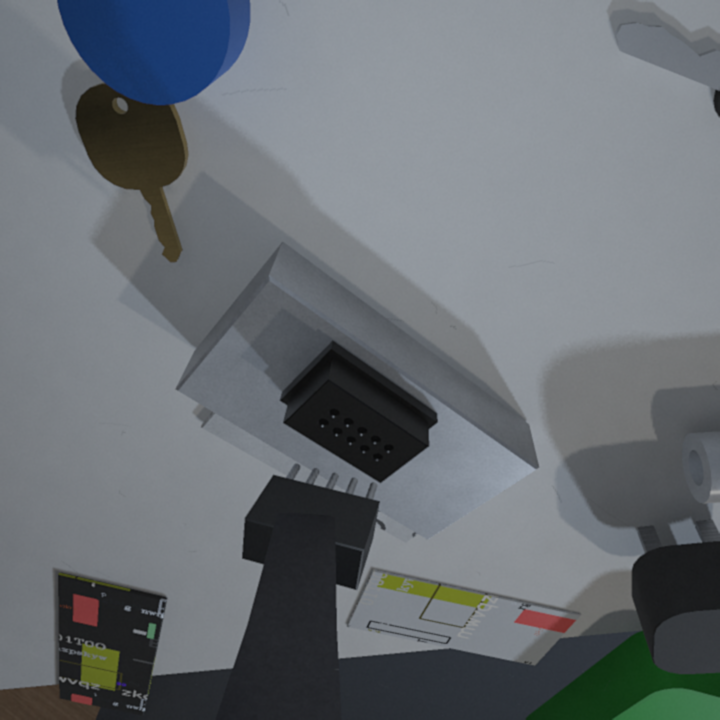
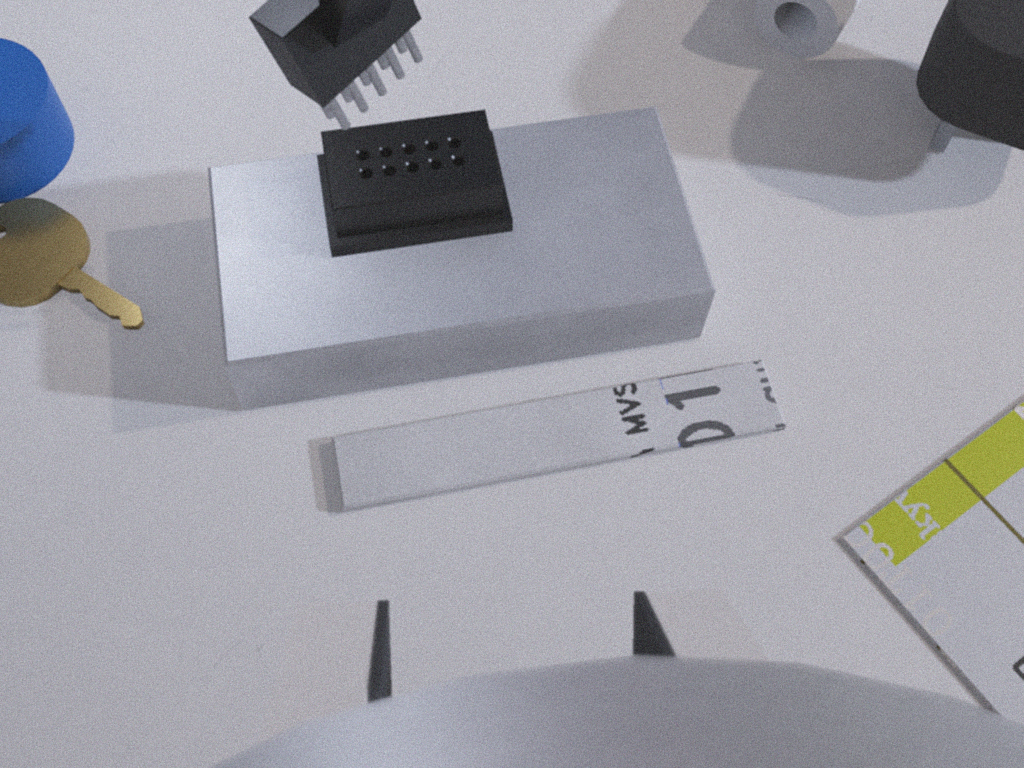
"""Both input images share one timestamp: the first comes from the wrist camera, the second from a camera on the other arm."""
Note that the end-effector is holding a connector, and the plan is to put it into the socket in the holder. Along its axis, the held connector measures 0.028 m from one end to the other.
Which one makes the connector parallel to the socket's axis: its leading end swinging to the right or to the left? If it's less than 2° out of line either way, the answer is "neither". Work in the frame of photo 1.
Left

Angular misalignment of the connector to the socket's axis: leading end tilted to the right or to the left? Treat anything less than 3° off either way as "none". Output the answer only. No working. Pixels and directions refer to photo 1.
Right

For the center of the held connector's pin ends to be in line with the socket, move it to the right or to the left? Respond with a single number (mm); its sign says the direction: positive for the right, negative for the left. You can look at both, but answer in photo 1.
4.4

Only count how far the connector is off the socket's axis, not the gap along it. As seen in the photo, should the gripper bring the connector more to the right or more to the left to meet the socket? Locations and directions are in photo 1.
It should bring it more to the right.

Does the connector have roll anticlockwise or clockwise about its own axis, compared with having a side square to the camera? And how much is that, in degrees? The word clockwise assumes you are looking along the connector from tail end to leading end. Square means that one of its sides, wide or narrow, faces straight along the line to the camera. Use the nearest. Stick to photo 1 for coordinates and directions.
14° anticlockwise

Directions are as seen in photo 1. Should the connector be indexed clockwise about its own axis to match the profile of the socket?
Yes

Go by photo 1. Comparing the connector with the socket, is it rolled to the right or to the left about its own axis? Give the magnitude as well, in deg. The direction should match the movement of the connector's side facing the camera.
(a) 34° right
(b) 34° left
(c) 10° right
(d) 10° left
b

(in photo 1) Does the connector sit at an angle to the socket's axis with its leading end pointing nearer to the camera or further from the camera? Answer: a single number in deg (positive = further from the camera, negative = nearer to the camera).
14

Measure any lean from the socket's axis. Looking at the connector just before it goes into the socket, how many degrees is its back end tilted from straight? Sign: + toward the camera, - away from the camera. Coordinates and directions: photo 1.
+14°

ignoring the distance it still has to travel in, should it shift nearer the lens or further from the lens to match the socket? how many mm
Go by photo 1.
further from the lens, 3.8 mm

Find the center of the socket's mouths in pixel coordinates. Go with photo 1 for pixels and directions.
(356,435)

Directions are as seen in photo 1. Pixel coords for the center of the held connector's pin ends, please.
(333,484)

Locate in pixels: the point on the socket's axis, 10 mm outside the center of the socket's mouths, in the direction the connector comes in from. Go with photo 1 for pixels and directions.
(353,460)

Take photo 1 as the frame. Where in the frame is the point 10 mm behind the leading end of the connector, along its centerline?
(323,507)

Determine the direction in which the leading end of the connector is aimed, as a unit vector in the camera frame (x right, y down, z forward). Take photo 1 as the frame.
[0.22, -0.36, 0.91]

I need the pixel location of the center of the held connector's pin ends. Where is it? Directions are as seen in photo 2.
(374,87)

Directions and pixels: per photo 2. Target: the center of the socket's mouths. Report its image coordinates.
(410,157)

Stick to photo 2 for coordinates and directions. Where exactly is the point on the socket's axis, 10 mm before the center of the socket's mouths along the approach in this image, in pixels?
(407,127)

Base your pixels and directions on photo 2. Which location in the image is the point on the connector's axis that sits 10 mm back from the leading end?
(355,51)

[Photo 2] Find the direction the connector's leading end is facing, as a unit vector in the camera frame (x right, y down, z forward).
[0.27, 0.48, 0.83]

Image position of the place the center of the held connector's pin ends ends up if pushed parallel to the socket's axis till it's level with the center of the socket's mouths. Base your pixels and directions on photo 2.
(383,158)

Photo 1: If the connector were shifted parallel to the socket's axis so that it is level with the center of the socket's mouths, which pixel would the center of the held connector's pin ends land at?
(342,424)
